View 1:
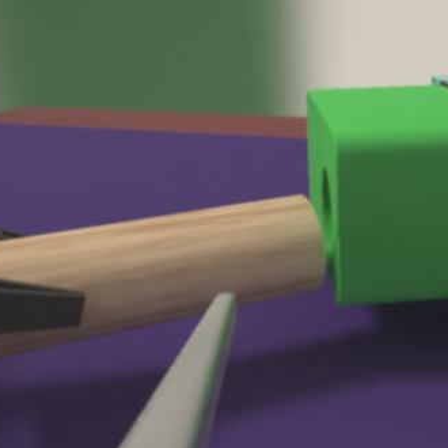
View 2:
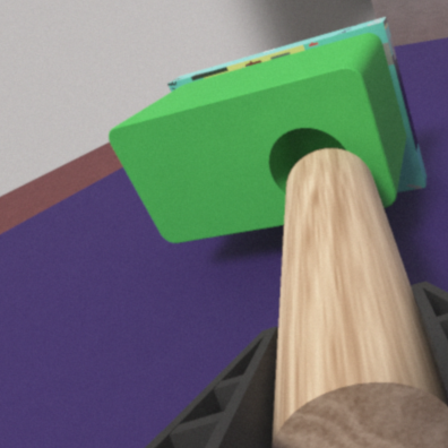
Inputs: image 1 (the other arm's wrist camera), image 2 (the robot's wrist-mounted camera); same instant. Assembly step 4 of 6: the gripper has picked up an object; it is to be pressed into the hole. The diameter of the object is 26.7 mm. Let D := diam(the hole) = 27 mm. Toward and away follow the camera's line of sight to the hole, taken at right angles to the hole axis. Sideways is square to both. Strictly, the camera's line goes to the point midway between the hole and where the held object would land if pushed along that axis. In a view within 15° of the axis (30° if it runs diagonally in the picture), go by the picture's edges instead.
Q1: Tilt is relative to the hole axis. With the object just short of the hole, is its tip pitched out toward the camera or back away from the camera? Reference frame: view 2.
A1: Back away from the camera
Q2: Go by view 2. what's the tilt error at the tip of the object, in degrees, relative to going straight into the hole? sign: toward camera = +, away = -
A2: -10°
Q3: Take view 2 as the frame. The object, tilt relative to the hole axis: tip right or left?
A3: left
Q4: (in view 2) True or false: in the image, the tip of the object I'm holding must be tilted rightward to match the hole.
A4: True
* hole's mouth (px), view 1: (326, 214)
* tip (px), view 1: (307, 242)
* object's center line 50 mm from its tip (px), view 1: (118, 277)
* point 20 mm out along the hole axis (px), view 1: (256, 218)
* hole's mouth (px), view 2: (310, 167)
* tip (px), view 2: (330, 189)
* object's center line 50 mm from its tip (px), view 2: (345, 293)
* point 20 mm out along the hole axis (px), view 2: (292, 200)
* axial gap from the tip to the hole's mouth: 6.4 mm
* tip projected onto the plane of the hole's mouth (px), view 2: (334, 179)
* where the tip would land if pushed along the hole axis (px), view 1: (330, 241)
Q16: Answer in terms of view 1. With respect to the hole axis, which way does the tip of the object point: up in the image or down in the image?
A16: up
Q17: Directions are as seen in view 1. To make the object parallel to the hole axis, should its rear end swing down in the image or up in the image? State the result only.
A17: up
